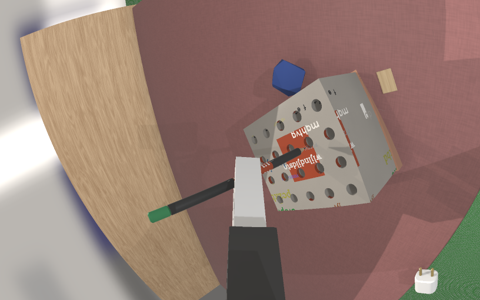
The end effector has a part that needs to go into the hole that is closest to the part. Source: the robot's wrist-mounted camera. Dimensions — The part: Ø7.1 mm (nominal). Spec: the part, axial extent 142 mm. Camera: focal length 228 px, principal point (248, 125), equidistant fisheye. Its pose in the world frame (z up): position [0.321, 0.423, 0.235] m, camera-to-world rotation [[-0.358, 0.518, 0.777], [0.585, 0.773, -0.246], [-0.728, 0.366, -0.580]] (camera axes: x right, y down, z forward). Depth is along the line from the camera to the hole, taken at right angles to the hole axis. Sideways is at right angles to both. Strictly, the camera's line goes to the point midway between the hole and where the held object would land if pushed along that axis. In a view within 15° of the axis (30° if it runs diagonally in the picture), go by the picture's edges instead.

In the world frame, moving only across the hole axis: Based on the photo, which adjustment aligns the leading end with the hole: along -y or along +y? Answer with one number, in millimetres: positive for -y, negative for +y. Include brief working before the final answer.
Move toward the bottom of the picture ≈ -3.4 mm, along [0.16, 0.98, 0.13]
Move to the far side ≈ 2.5 mm, along [0.99, -0.17, 0.01]
y: -3.4 × 0.98 + 2.5 × -0.17 = -3.8 mm
So: 3.8
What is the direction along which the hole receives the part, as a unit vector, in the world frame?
[0.03, 0.12, -0.99]
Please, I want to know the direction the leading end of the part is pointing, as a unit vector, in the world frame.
[0.03, 0.12, -0.99]
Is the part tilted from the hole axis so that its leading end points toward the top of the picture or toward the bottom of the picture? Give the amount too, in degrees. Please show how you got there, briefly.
Leading end at (305, 148)
50 mm back along its center line: (264, 168)
If it were straight, that would be at (264, 168)
The difference has a component of 0.0 px toward the top of the picture
At about 1.29 px/mm, that's 0.0 / 1.29 = 0.0 mm
Its tail end leans asin(0.0 / 50) = 0° that way
So: 0°
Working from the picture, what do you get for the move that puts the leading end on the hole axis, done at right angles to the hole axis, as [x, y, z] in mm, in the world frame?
[1.9, -3.7, -0.4]
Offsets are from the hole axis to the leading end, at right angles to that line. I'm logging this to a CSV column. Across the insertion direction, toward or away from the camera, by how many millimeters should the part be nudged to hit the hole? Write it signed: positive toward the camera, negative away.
-2.5
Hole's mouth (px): (308, 142)
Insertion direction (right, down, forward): [0.78, -0.25, 0.57]
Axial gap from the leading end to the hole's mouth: 9.8 mm
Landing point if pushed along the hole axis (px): (311, 144)
